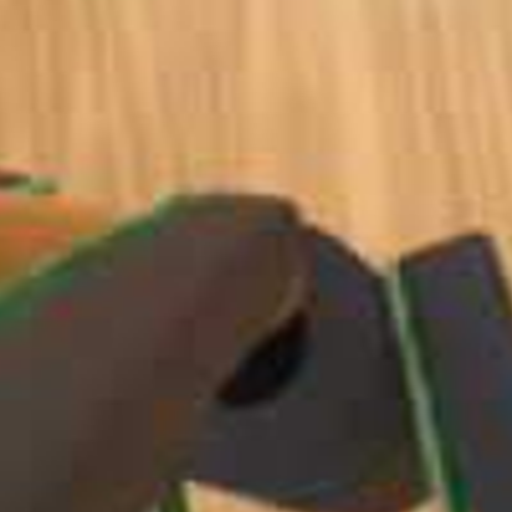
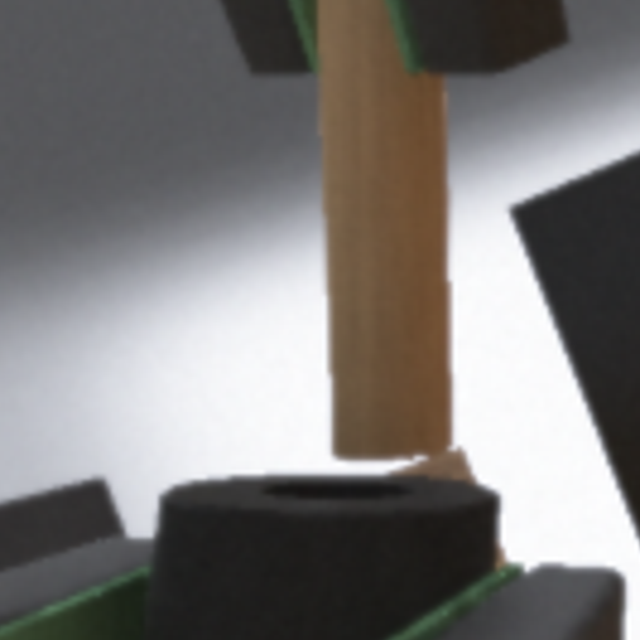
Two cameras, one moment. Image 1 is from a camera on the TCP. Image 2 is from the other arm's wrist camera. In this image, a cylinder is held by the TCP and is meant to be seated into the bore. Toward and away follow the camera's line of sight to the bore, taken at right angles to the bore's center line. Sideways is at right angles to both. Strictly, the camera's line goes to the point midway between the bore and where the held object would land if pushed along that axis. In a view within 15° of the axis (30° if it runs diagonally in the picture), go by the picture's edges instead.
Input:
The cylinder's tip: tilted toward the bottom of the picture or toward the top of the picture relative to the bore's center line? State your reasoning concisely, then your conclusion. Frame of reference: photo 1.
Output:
Tip at x=251, y=284
30 mm back along its center line: x=116, y=273
If it were straight, that would be at x=130, y=208
The difference has a component of 63.8 px toward the bottom of the picture
At about 14.16 px/mm, that's 63.8 / 14.16 = 4.5 mm
Its back end leans asin(4.5 / 30) = 9° that way, so its tip points toward the top of the picture
Answer: up
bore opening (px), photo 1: x=248, y=347
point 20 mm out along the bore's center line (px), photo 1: x=172, y=306
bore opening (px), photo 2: x=338, y=490
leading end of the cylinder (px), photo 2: x=393, y=448
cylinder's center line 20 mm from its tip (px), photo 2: x=387, y=206
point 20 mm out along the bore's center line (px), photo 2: x=365, y=238
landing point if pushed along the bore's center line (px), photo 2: x=390, y=485
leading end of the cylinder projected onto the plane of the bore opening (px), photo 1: x=261, y=291
